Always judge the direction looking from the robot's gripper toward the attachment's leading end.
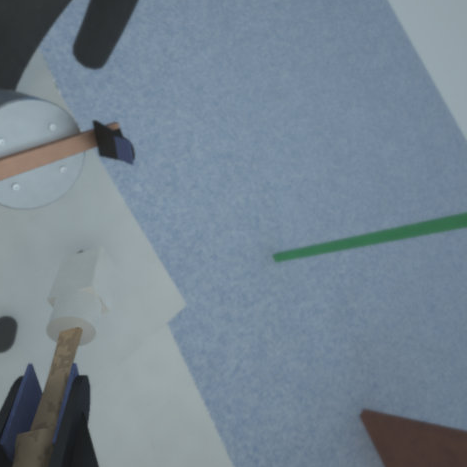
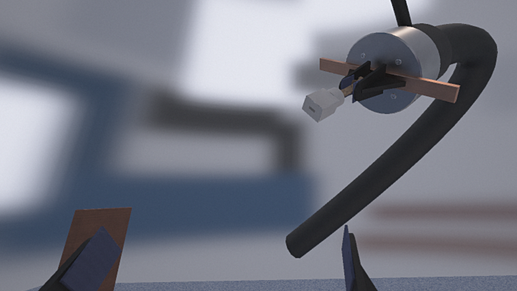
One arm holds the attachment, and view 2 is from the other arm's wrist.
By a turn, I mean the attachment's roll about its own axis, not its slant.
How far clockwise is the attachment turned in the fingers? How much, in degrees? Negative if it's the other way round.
-21.8
